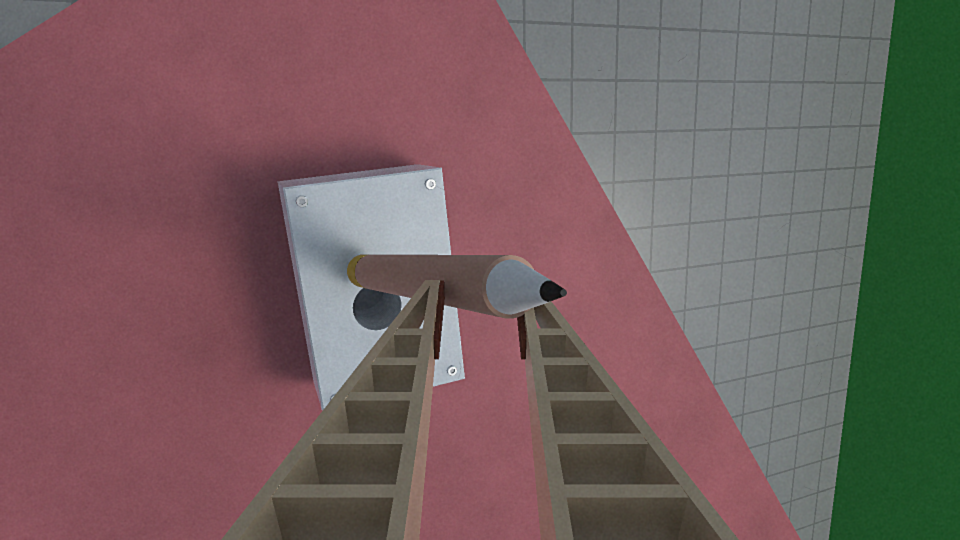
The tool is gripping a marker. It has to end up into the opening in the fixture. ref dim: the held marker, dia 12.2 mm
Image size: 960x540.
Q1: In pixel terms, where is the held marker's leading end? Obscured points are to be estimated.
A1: (362, 270)

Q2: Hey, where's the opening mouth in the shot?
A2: (377, 306)

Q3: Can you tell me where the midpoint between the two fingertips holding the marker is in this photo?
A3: (479, 289)

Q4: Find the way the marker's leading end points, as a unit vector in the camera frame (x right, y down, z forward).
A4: [-0.42, -0.03, 0.91]

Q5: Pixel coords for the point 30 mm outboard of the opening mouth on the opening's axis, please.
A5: (396, 329)

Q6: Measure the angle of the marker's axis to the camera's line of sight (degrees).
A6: 14°

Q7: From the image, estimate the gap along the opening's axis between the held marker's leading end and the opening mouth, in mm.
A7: 2 mm

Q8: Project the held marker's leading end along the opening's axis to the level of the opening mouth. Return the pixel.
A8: (361, 269)

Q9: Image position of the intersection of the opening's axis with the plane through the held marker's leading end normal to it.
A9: (378, 308)

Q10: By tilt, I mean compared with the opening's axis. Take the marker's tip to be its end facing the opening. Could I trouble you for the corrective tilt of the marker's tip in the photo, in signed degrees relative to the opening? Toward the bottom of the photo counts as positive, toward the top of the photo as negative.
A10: -10°

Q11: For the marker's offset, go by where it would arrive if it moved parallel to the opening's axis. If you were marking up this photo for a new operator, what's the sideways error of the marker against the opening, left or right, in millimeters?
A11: Left, 5 mm

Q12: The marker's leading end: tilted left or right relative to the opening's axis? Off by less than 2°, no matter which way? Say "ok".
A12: left

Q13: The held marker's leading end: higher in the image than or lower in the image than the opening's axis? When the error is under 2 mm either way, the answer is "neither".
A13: higher

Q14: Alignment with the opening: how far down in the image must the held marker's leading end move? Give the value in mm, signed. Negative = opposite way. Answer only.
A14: 15

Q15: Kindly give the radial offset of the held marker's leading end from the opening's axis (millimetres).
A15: 16 mm
